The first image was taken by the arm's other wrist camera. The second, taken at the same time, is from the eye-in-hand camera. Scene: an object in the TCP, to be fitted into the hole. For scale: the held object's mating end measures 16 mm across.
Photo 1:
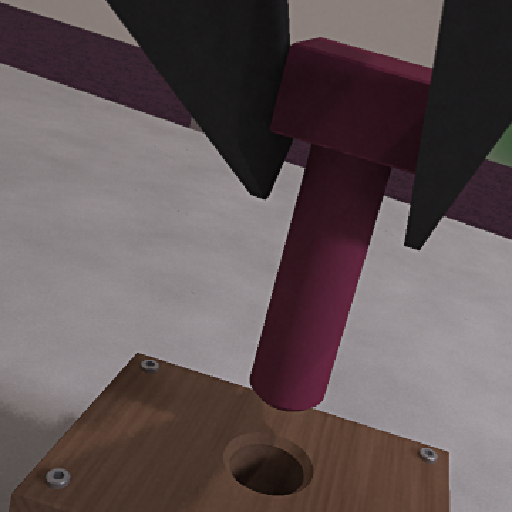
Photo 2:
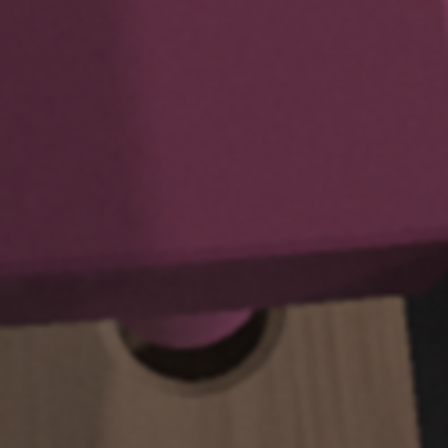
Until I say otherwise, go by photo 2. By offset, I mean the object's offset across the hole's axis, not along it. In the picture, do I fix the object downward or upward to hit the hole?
Fix it downward in the picture.

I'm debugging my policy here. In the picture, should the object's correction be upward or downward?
Downward

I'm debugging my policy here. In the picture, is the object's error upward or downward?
Upward

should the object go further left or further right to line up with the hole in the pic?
further right

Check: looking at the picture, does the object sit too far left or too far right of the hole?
Too far left
